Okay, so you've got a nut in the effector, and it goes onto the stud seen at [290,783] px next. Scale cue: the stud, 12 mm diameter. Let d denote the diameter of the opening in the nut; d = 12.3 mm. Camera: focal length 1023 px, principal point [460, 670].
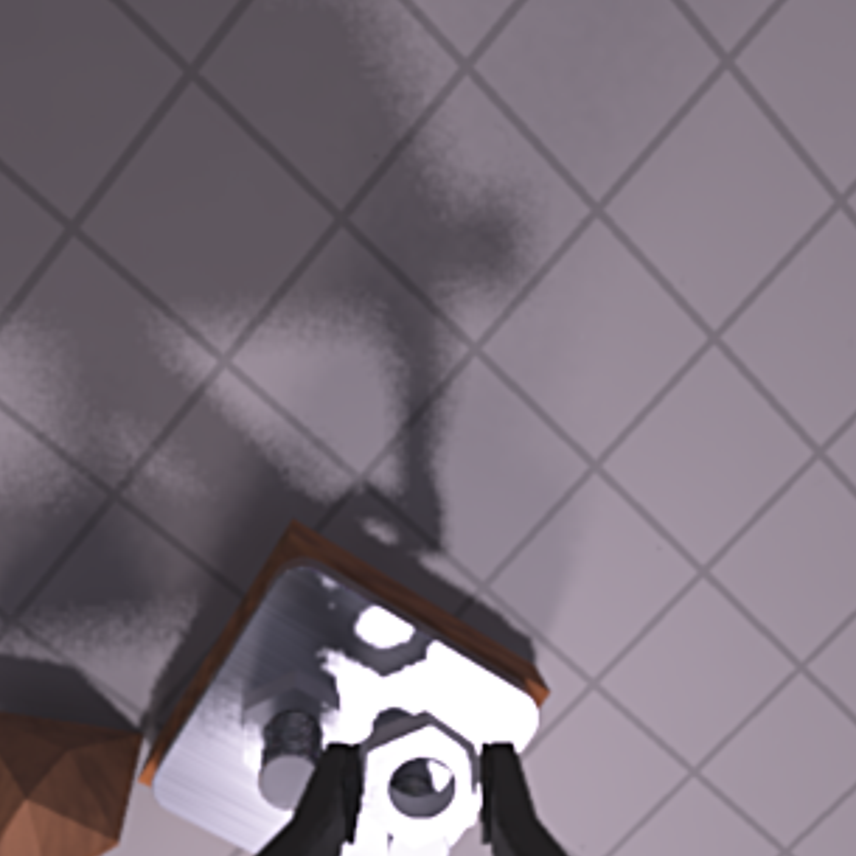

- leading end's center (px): [417, 765]
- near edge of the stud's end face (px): [287, 754]
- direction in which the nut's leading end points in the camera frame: [-0.11, -0.30, 0.95]
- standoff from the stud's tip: 2.4 mm
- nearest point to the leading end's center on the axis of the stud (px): [289, 789]
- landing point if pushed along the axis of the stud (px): [416, 759]
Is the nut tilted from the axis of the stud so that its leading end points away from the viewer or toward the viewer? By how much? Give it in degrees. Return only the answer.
3 degrees away
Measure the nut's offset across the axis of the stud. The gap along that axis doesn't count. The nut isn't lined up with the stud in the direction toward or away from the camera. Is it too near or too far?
Too near
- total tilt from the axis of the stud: 3 degrees
